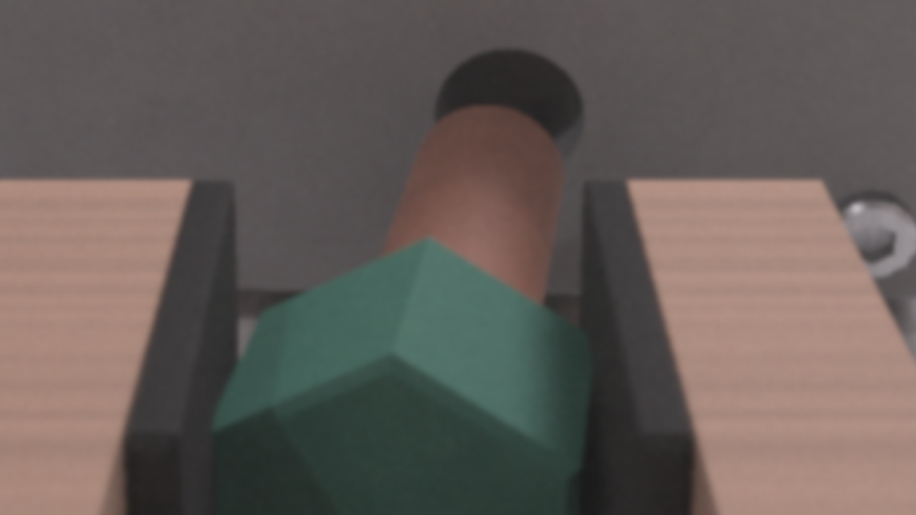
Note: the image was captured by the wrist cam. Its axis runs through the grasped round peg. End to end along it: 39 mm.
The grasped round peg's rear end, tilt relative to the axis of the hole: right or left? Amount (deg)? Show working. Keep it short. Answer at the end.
Tip at (489, 175)
30 mm back along its center line: (418, 435)
If it were straight, that would be at (467, 507)
The difference has a component of 52.1 px left
At about 22.4 px/mm, that's 52.1 / 22.4 = 2.3 mm
Its rear end leans asin(2.3 / 30) = 4° that way, so its tip points right
=> Left, 4°
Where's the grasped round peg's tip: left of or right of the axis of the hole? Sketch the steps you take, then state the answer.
Tip at (489, 175), hole at (509, 116)
Gap along the axis ≈ 6.3 mm
Pushed straight in, it lands at (492, 123)
Its miss has a component of 16.2 px left
Scale that way ≈ 16.48 px/mm
Offset = 16.2 / 16.48 = 1.0 mm
=> Left
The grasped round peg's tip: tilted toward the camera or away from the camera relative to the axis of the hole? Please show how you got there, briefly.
Tip at (489, 175)
30 mm back along its center line: (418, 435)
If it were straight, that would be at (467, 507)
The difference has a component of 63.8 px toward the camera
At about 18.19 px/mm, that's 63.8 / 18.19 = 3.5 mm
Its rear end leans asin(3.5 / 30) = 7° that way, so its tip points away from the camera
=> Away
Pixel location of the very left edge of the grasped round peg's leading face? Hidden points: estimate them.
(415, 168)
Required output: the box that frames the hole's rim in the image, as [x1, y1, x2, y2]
[434, 49, 584, 181]
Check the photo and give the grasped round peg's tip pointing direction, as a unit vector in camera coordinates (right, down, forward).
[0.14, -0.30, 0.94]
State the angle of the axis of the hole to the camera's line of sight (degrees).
28°
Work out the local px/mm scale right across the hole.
16.5
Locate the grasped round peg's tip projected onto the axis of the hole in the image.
(506, 167)
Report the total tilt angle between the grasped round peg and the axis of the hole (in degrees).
8°
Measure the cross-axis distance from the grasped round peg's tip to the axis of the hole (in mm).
1.2 mm
